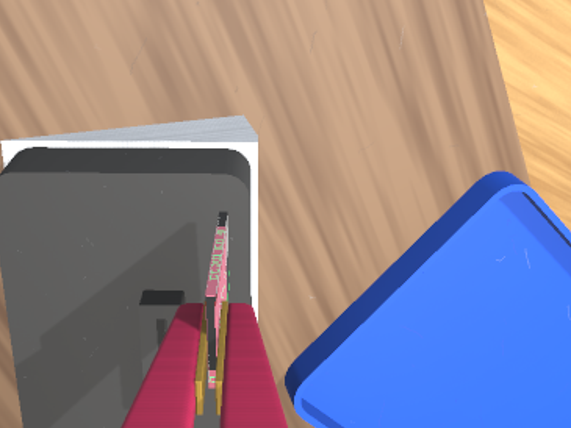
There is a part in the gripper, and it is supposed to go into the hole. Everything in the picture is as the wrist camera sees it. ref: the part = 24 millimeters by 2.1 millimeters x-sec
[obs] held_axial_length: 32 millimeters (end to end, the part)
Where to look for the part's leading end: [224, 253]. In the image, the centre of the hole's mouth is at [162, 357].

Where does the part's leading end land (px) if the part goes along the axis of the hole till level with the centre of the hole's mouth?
[224, 252]
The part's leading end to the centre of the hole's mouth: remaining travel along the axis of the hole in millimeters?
0.5 mm
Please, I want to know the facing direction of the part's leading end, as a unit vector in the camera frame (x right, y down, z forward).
[0.04, -0.35, 0.94]
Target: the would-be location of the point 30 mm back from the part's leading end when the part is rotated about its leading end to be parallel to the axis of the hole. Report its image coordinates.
[215, 334]
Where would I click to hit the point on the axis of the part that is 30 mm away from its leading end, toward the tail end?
[212, 337]
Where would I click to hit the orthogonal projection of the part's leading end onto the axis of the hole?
[162, 358]
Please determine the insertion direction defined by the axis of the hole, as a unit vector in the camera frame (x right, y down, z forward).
[0.02, -0.33, 0.95]
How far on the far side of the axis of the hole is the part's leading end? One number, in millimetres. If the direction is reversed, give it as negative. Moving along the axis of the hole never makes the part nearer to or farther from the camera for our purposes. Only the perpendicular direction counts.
-35.0
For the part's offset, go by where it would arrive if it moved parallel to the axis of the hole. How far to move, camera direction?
35.0 mm away from the camera.
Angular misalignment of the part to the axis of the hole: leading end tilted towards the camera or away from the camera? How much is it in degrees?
Towards, 2°
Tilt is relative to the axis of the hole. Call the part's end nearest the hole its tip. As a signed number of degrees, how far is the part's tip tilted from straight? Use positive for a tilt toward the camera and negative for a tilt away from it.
+2°
